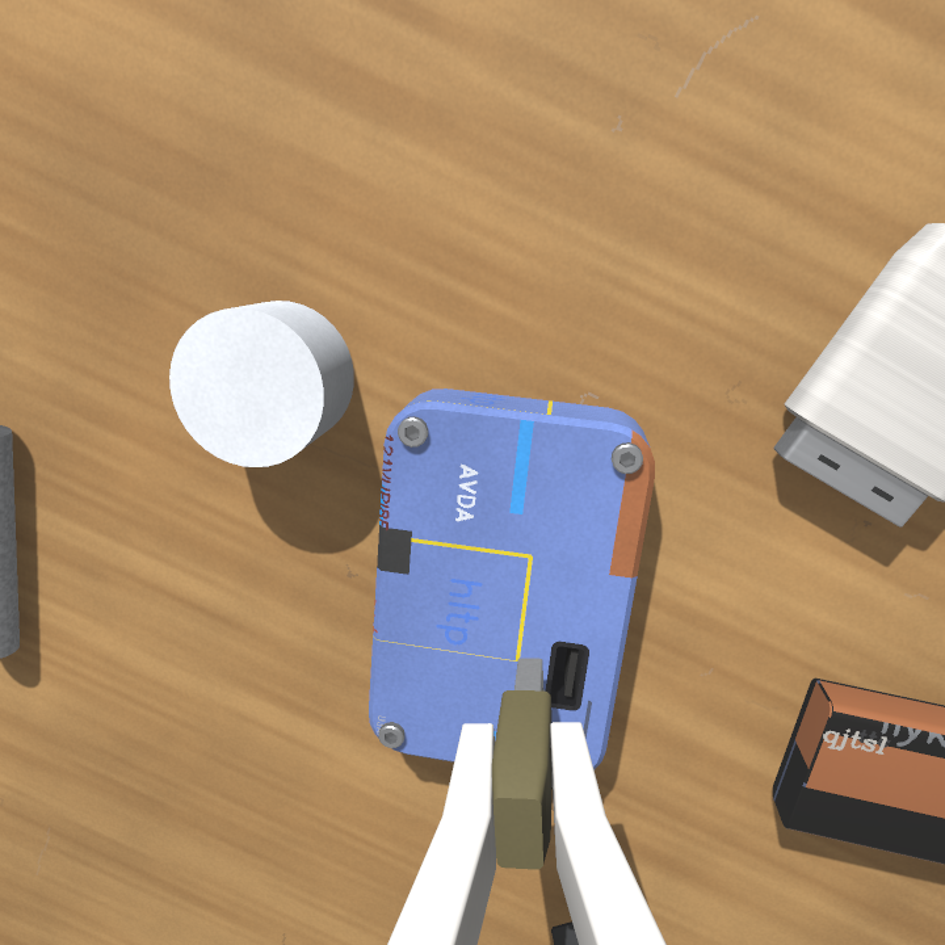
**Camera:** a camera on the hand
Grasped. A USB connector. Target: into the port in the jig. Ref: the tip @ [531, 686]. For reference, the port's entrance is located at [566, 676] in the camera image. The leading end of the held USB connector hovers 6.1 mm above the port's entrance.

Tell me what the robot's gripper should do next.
Roll the USB connector 8.8 deg clockwise, as seen from its rear end. Shift the USB connector 6 mm right and 1 mm to the far side. Then slide it straight in.

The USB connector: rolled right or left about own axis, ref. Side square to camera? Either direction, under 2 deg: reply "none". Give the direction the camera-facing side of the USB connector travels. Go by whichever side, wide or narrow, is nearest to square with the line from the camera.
Left

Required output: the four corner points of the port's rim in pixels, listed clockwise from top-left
[557, 645], [584, 649], [575, 706], [548, 702]

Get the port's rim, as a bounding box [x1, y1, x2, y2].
[548, 645, 584, 706]

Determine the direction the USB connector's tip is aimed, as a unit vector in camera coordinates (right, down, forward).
[0.13, -0.29, 0.95]

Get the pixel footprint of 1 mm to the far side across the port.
4.5

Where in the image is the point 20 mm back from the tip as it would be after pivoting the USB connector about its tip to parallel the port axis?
[525, 757]

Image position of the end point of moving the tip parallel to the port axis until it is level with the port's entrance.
[533, 668]
